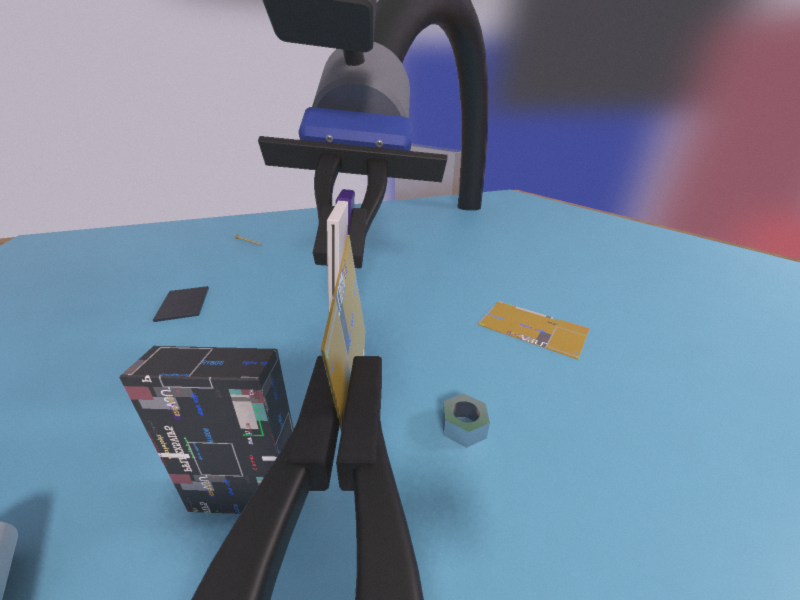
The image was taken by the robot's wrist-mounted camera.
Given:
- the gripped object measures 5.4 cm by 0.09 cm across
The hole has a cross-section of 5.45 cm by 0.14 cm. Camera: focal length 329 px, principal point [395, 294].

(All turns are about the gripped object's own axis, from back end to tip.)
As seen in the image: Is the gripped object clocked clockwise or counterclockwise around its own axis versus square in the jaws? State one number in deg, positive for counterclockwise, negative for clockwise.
+6
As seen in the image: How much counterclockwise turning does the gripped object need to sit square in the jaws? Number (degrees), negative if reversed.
-6
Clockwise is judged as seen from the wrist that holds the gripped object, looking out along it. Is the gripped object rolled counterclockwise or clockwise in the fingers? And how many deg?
6° counterclockwise
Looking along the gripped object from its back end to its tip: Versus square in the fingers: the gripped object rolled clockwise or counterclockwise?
counterclockwise
